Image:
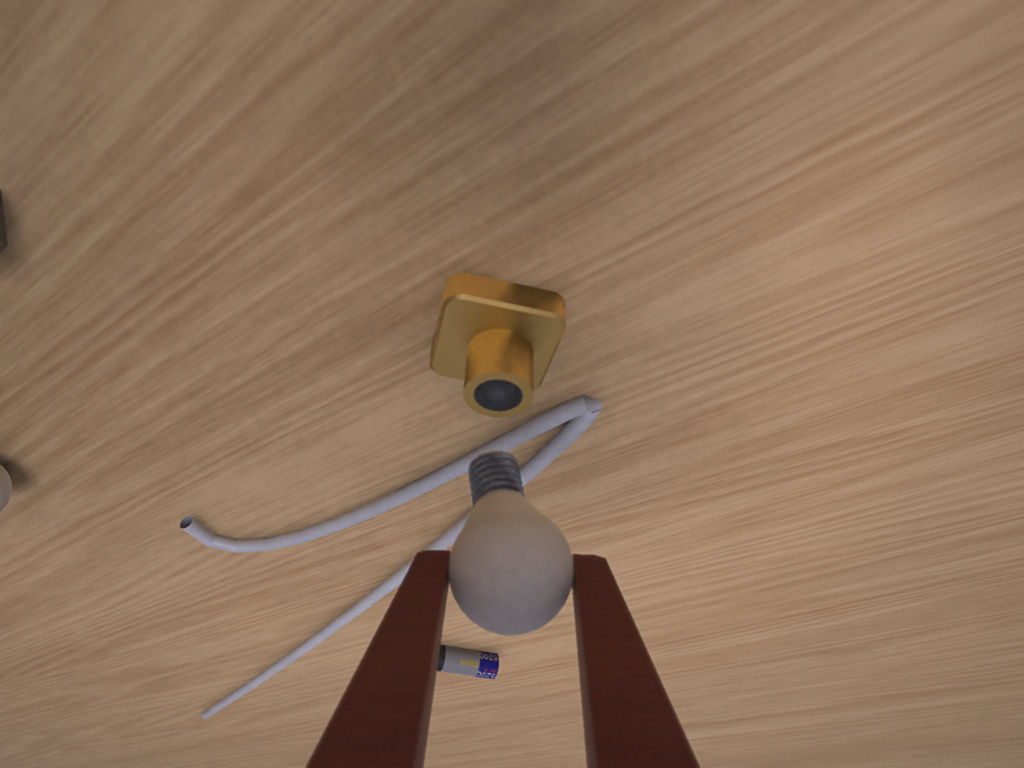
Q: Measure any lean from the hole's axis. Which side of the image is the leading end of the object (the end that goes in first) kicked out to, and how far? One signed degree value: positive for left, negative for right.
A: 10.3°
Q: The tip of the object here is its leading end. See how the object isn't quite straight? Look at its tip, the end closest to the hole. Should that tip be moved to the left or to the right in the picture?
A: Right
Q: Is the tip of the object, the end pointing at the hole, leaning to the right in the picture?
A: No
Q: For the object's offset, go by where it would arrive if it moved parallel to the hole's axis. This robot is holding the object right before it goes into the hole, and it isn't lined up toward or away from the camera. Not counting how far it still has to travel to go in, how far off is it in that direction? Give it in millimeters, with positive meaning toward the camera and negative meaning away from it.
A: +3.0 mm
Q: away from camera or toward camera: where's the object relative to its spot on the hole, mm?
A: toward camera, 3.0 mm
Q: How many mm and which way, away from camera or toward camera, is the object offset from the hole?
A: 3.0 mm toward the camera.
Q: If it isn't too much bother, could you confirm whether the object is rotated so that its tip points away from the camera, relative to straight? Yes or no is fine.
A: Yes
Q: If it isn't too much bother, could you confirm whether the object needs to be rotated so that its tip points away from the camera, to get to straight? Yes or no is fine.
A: No
